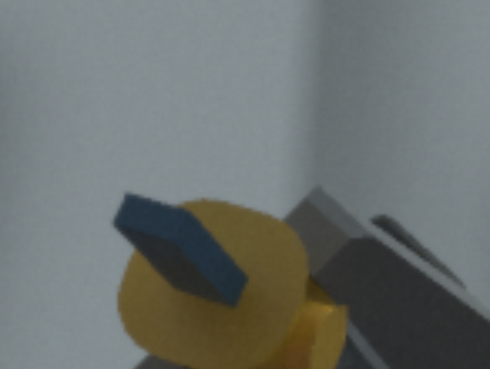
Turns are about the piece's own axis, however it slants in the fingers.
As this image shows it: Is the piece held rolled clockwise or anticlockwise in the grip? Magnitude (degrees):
Anticlockwise, 25 degrees
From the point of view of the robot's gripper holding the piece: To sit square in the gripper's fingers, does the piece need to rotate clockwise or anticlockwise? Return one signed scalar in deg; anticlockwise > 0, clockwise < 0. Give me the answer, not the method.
25
